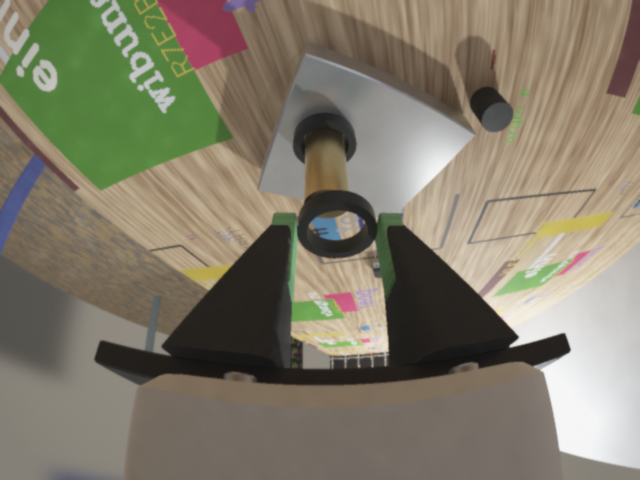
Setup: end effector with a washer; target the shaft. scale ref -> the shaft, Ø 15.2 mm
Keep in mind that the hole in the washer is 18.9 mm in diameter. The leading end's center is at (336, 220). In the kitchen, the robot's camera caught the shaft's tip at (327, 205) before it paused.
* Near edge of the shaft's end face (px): (326, 189)
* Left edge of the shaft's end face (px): (303, 206)
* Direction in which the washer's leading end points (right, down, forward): [0.00, -0.74, 0.67]
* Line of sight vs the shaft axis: 52°
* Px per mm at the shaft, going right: 3.1
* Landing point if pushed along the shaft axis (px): (336, 211)
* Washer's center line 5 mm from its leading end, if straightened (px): (337, 233)
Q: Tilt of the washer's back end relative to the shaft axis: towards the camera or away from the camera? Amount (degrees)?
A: 12° towards
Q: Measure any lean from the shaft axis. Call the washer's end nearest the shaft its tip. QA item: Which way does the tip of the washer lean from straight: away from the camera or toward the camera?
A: The tip leans 12° away from the camera.
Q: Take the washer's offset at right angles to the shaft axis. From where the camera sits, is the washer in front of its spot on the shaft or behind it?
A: behind
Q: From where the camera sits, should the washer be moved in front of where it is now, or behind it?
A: in front
